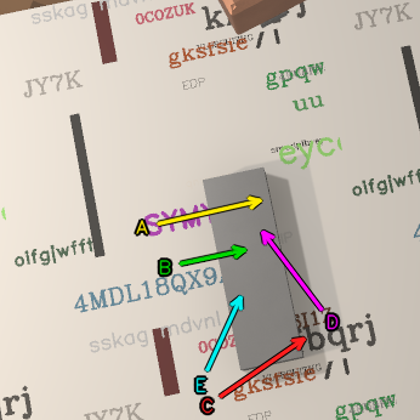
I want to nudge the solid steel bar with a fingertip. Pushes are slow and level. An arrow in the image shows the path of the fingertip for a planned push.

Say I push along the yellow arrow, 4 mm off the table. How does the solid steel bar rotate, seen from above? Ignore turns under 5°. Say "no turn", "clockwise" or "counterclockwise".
clockwise
